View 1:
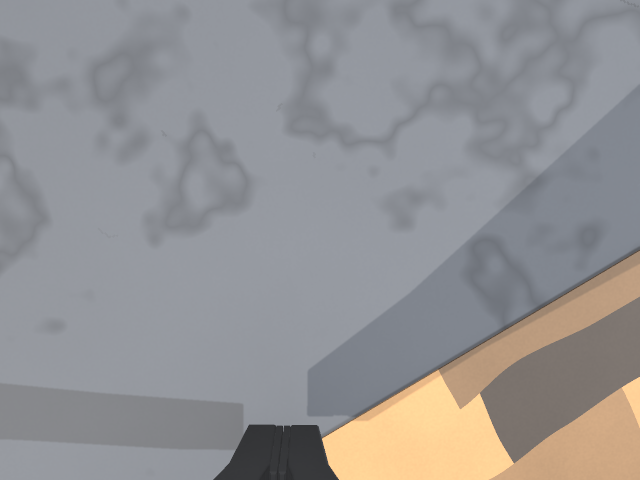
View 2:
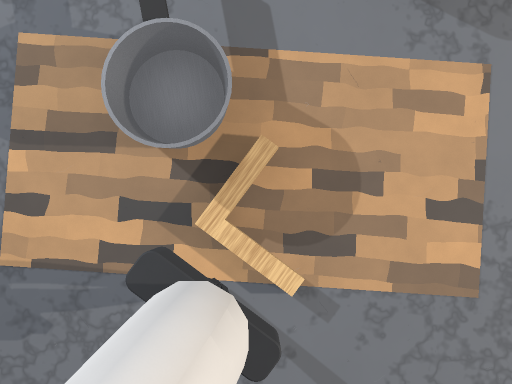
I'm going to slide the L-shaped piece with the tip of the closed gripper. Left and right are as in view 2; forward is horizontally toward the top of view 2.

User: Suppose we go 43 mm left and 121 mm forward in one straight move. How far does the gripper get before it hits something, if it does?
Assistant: About 55 mm
